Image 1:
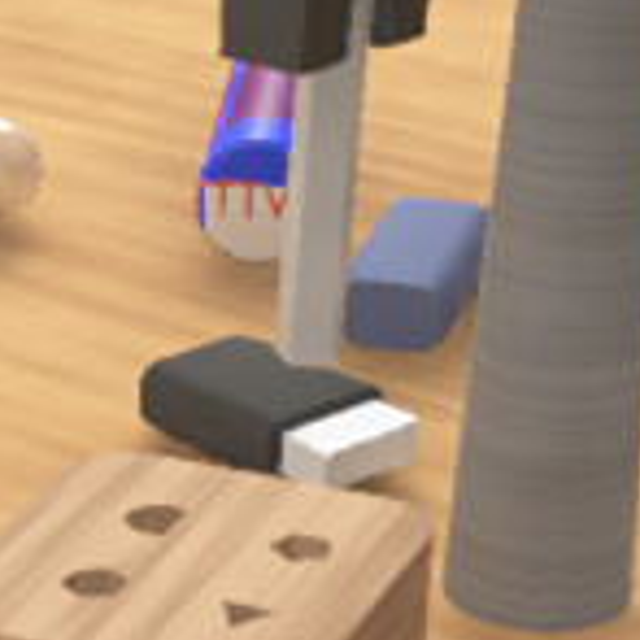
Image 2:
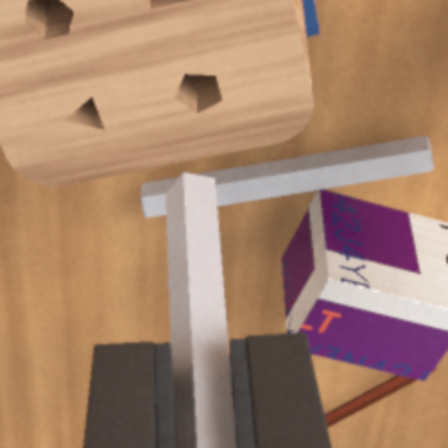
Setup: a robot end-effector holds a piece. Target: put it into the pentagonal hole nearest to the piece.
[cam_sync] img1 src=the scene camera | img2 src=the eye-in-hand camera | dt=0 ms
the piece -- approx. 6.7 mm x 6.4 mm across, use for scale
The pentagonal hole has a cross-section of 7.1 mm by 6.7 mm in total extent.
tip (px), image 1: (307, 358)
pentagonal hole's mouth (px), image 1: (302, 547)
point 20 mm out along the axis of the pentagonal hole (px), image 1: (309, 369)
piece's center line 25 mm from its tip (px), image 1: (329, 109)
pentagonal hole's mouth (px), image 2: (198, 92)
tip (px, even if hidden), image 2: (192, 189)
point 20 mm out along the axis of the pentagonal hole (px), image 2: (198, 181)
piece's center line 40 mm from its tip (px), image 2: (207, 440)
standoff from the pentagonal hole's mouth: 21.4 mm
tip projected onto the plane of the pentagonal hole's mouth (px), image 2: (194, 93)
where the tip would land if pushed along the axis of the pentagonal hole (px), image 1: (299, 550)
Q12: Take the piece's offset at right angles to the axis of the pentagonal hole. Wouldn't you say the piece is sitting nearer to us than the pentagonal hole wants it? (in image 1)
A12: Yes
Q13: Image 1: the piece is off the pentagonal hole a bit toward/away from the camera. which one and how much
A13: toward, 0.6 mm
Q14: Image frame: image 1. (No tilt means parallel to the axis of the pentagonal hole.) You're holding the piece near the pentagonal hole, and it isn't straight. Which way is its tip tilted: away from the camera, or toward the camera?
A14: toward
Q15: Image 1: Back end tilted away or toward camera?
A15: away
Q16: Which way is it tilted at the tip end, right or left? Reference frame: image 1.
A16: left
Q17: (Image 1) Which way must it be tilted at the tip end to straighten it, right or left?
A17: right
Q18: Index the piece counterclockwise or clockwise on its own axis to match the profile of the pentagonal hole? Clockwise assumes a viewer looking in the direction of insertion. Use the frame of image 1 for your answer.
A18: counterclockwise
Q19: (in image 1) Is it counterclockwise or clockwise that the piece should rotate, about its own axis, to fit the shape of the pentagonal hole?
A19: counterclockwise
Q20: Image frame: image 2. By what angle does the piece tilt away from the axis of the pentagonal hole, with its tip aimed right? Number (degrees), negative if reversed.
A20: -2.8
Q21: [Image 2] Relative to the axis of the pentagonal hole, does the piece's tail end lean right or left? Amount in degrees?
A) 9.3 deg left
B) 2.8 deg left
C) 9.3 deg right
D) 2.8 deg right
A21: D
